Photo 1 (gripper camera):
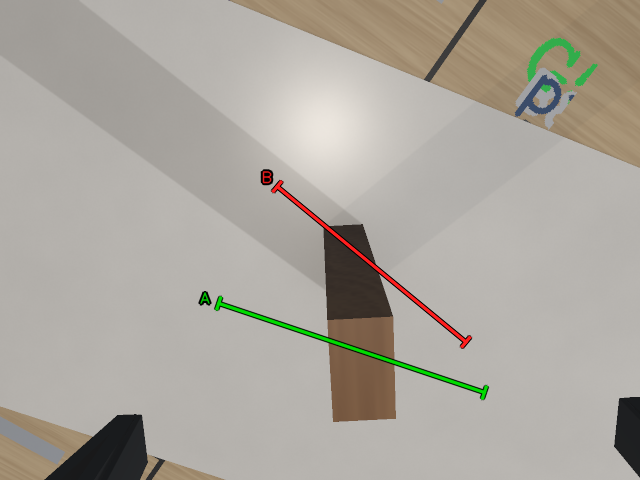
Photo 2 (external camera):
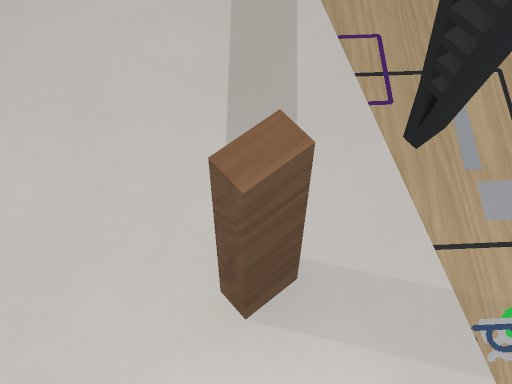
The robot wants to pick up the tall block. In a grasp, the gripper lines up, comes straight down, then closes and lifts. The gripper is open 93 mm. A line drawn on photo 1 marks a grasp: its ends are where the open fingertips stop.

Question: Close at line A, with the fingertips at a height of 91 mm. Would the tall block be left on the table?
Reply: No.

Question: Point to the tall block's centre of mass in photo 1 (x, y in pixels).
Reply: (351, 300)
